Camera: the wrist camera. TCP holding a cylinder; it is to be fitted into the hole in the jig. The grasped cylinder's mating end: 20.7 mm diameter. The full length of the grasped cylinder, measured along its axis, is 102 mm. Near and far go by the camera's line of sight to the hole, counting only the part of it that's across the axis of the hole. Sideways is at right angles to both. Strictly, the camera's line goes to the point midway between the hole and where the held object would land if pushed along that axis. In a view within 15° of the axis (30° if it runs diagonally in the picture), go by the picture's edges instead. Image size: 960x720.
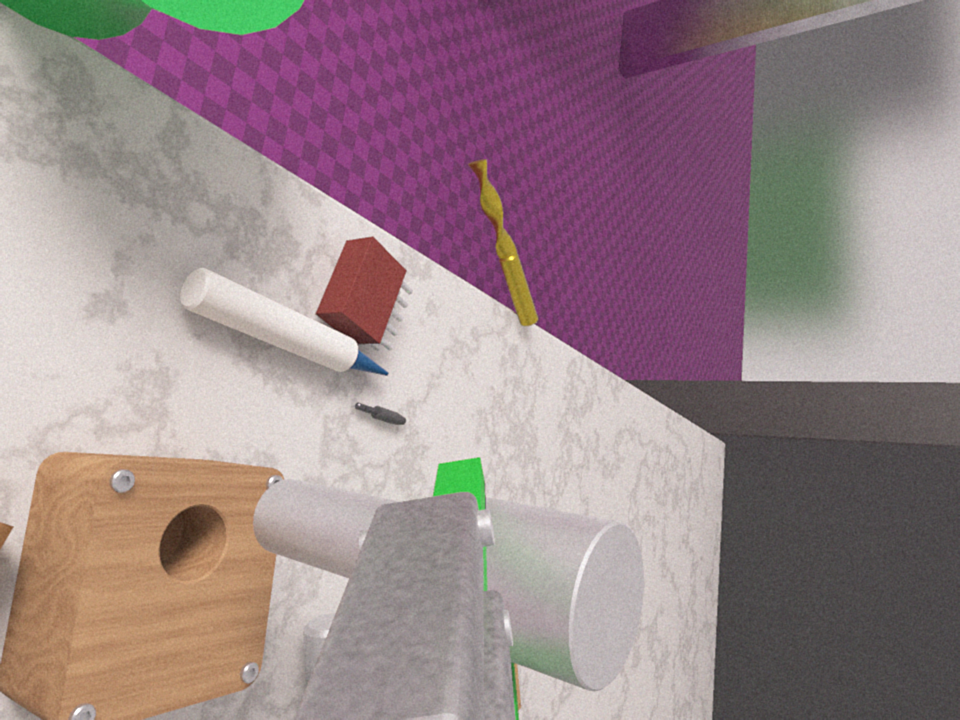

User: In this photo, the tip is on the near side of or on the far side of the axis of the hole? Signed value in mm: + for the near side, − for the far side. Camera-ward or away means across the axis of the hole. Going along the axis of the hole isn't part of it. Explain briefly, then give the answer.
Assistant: Tip at (281, 514), hole at (195, 543)
Gap along the axis ≈ 32.7 mm
Pushed straight in, it lands at (211, 501)
Its miss has a component of 1.8 px to the far side
Scale that way ≈ 2.8 px/mm
Offset = 1.8 / 2.8 = 0.6 mm
Final answer: -0.6

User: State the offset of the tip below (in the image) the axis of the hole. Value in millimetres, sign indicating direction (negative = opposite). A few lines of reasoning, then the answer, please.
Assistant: Tip at (281, 514), hole at (195, 543)
Gap along the axis ≈ 32.7 mm
Pushed straight in, it lands at (211, 501)
Its miss has a component of 44.4 px toward the top of the picture
Scale that way ≈ 3.44 px/mm
Offset = 44.4 / 3.44 = 12.9 mm
Final answer: -12.9

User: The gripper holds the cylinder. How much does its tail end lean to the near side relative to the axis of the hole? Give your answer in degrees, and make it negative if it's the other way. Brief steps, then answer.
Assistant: Tip at (281, 514)
50 mm back along its center line: (409, 549)
If it were straight, that would be at (419, 540)
The difference has a component of 7.5 px to the near side
At about 2.56 px/mm, that's 7.5 / 2.56 = 2.9 mm
Its tail end leans asin(2.9 / 50) = 3° that way, so its tip points to the far side
Final answer: 3

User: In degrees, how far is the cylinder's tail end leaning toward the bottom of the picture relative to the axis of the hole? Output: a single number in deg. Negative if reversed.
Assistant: 3
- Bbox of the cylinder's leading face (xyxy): [255, 485, 305, 544]
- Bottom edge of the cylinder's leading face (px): (271, 544)
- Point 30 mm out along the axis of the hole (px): (259, 559)
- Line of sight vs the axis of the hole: 35°
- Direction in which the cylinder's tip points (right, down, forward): [-0.79, -0.02, 0.61]
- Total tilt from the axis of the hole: 5°
